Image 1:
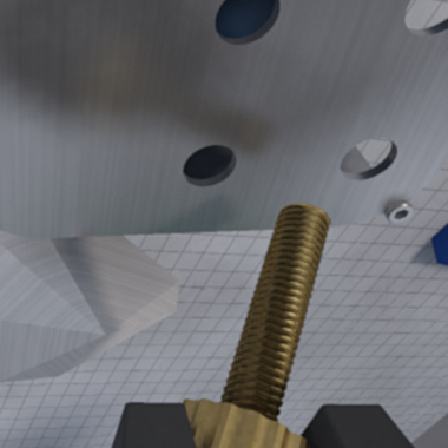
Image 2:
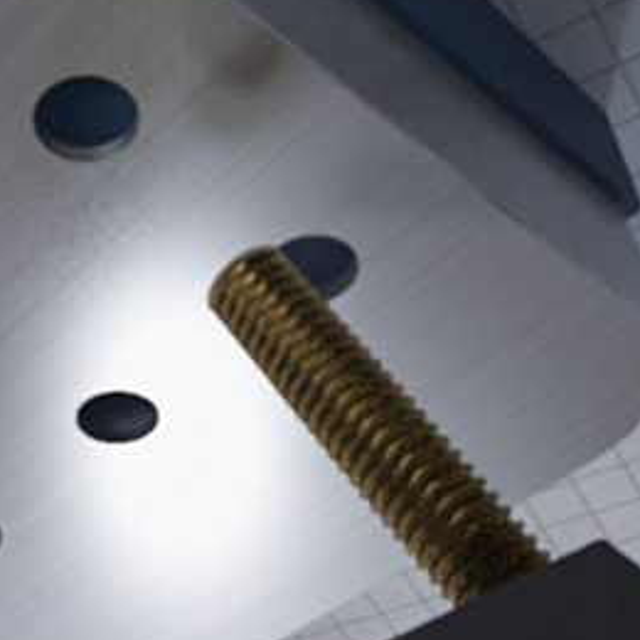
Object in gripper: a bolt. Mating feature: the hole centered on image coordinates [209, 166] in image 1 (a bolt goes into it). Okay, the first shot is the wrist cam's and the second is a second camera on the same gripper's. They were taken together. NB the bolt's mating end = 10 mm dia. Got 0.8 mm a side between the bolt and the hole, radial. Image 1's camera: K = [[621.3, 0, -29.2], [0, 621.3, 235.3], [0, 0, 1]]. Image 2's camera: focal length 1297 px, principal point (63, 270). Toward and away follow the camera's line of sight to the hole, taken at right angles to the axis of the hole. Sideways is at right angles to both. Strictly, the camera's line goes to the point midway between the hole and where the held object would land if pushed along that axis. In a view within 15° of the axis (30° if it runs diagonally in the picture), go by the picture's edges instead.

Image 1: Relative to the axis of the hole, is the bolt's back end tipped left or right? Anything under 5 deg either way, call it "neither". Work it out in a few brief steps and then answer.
Tip at (304, 217)
50 mm back along its center line: (241, 435)
If it were straight, that would be at (432, 437)
The difference has a component of 173.2 px left
At about 6.71 px/mm, that's 173.2 / 6.71 = 25.8 mm
Its back end leans asin(25.8 / 50) = 31° that way, so its tip points right
=> left
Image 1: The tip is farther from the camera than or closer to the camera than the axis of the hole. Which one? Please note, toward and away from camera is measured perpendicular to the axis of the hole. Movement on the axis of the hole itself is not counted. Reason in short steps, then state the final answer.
Image 1: tip at (304, 217), hole at (209, 166)
Image 2: tip at (242, 277), hole at (310, 271)
Let g be the gap along the axis, d the offset away from image 1's camera, and s the offset to the right in image 1
s ≈ 12.0 mm
In image 1 it looks 17.6 mm out along the axis: 0.66 g + 0.75 d - 0.05 s = 17.6
In image 2 it looks -0.6 mm out along the axis: 0.69 g - 0.67 d - 0.27 s = -0.6
Solving: g = 14.8 mm, d = 11.3 mm
=> farther
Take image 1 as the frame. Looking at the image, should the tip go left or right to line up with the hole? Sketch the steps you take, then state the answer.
Tip at (304, 217), hole at (209, 166)
Gap along the axis ≈ 14.7 mm
Pushed straight in, it lands at (279, 174)
Its miss has a component of 58.4 px right
Scale that way ≈ 4.85 px/mm
Offset = 58.4 / 4.85 = 12.0 mm
=> left
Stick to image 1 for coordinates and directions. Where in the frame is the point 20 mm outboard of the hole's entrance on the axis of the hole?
(236, 226)
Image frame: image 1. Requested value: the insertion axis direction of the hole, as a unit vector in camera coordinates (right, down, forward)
[0.01, -0.68, 0.73]
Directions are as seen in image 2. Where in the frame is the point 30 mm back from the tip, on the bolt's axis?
(431, 499)
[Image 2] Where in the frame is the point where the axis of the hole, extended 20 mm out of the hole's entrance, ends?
(334, 397)
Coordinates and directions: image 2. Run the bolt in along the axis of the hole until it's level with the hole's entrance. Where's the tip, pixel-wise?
(230, 187)
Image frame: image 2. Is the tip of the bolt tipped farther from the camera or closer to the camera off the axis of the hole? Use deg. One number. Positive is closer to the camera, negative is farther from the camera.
15
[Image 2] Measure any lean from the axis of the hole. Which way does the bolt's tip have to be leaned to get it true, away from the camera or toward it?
Away
